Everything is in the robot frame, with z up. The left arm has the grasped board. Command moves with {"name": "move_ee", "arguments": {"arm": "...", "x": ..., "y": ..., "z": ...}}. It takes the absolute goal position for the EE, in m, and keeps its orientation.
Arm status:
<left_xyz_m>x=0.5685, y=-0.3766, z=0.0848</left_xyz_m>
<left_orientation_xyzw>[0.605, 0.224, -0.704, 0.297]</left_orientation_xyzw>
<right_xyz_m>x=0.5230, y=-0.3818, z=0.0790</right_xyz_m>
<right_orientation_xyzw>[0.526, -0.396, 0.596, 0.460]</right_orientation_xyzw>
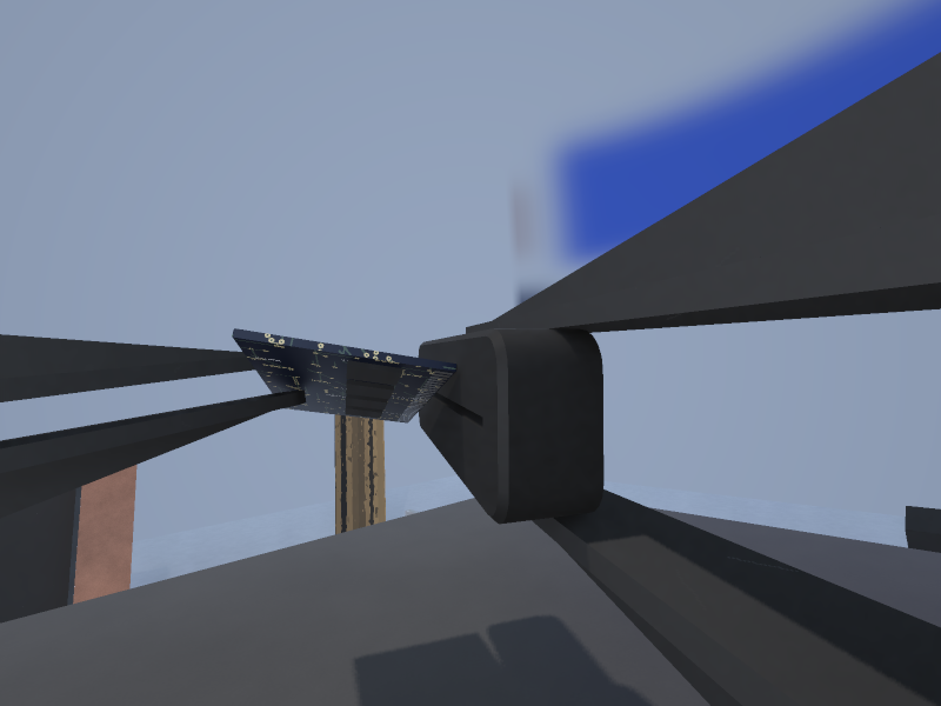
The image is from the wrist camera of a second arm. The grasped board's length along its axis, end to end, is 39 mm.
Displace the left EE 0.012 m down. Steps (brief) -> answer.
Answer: Now at x=0.5685, y=-0.3766, z=0.0848
Move by x=0.0000, y=0.0000, z=-0.0120
x: 0.5685 + 0.0000 = 0.5685
y: -0.3766 + 0.0000 = -0.3766
z: 0.0848 - 0.0120 = 0.0728
Answer: {"name": "move_ee", "arguments": {"arm": "left", "x": 0.5685, "y": -0.3766, "z": 0.0728}}
